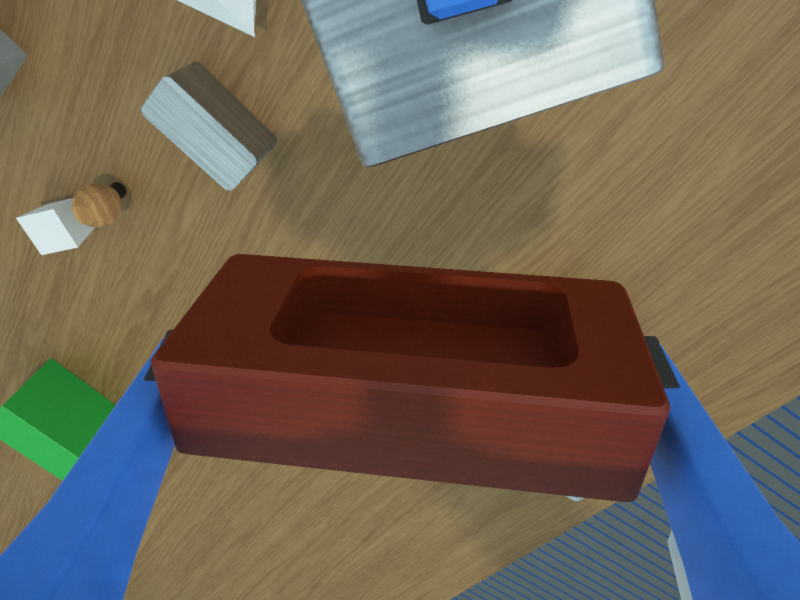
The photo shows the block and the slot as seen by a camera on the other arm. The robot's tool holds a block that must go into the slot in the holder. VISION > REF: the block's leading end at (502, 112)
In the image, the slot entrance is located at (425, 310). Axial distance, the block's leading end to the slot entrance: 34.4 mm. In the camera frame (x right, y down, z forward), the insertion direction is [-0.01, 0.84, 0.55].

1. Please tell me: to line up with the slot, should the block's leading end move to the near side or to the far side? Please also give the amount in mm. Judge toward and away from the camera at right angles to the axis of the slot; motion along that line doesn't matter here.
near side, 18.3 mm
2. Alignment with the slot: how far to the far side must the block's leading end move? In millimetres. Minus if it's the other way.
-18.3
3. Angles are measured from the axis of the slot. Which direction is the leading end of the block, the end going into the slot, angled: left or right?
right
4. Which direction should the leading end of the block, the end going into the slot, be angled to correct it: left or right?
left
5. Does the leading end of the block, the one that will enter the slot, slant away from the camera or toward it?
toward
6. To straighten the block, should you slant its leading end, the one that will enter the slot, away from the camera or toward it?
away
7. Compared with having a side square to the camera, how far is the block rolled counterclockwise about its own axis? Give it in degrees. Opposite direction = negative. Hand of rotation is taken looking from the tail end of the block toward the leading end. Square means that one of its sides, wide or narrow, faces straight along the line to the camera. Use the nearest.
-1
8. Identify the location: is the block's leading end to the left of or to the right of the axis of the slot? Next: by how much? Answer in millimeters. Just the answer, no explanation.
right, 11.9 mm
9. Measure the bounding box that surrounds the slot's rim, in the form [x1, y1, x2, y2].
[261, 264, 582, 370]
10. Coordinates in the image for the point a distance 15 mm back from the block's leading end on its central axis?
(480, 30)
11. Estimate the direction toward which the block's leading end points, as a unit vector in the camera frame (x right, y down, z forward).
[0.33, 0.86, 0.39]
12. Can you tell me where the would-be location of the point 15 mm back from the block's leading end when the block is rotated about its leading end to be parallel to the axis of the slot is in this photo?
(511, 25)
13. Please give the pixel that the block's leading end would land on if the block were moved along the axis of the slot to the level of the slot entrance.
(485, 269)
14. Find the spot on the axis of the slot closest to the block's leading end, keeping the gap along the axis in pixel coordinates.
(432, 139)
